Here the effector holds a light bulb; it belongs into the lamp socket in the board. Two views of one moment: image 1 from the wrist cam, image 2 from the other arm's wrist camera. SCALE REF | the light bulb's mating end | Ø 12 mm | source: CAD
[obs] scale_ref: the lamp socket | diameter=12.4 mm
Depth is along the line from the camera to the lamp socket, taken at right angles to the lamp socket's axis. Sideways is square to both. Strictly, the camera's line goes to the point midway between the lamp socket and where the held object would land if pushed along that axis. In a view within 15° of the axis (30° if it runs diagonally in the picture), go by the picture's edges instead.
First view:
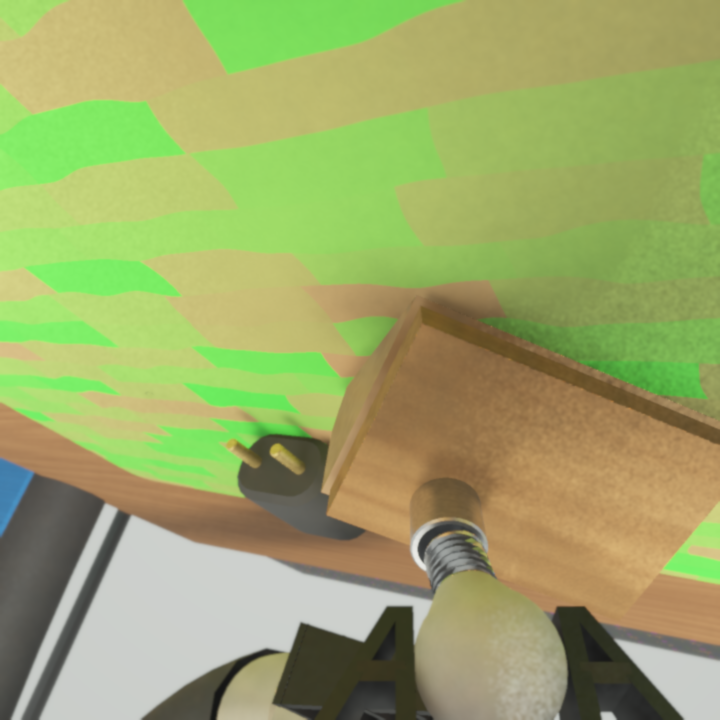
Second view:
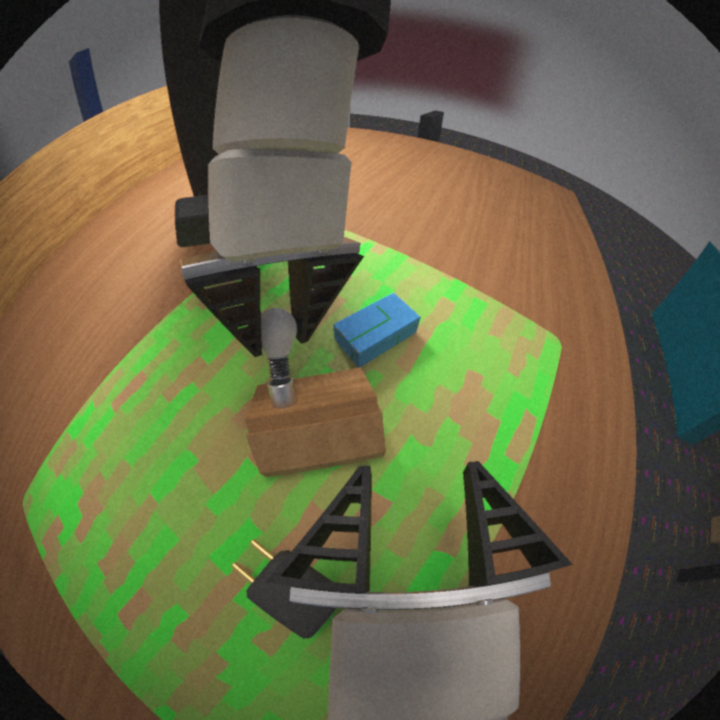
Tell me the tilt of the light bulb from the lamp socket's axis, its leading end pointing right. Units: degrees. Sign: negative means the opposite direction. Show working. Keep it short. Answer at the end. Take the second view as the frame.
Leading end at [280, 376]
30 mm back along its center line: [274, 322]
If it were straight, that would be at [269, 323]
The difference has a component of 5.9 px right
At about 1.88 px/mm, that's 5.9 / 1.88 = 3.1 mm
Its tail end leans asin(3.1 / 30) = 6° that way, so its leading end points left
Answer: -6

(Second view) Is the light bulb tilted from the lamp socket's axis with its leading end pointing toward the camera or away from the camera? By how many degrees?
6 degrees toward

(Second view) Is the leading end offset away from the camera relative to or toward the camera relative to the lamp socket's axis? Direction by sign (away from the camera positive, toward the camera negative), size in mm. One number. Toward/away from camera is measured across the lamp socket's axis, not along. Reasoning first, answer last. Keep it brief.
The second view: leading end at [280, 376], lamp socket at [280, 381]
The first view: leading end at [454, 554], lamp socket at [449, 549]
Let g be the gap along the axis, d the offset away from the second view's camera, and s the offset to the right in the second view
s ≈ 0.5 mm
In the second view it looks 2.3 mm out along the axis: 0.94 g + 0.34 d = 2.3
In the first view it looks 0.9 mm out along the axis: 0.67 g - 0.69 d + 0.27 s = 0.9
Solving: g = 2.1 mm, d = 0.9 mm
Answer: +0.9

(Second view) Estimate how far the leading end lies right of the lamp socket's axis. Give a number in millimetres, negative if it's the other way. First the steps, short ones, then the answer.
Leading end at [280, 376], lamp socket at [280, 381]
Gap along the axis ≈ 2.1 mm
Pushed straight in, it lands at [280, 380]
Its miss has a component of 1.0 px right
Scale that way ≈ 1.8 px/mm
Offset = 1.0 / 1.8 = 0.6 mm
Answer: +0.6
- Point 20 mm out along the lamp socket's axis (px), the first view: [457, 632]
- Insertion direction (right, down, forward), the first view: [0.05, -0.43, 0.90]
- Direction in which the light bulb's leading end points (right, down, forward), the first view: [-0.07, -0.37, 0.93]
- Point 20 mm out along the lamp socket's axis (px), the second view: [272, 346]
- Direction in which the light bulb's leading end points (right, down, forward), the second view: [0.04, 0.98, 0.20]
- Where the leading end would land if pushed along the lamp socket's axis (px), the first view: [453, 546]

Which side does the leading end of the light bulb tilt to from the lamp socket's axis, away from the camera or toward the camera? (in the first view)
Away

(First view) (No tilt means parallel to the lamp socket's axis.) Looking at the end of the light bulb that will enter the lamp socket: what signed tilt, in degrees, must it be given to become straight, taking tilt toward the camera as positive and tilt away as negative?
3°
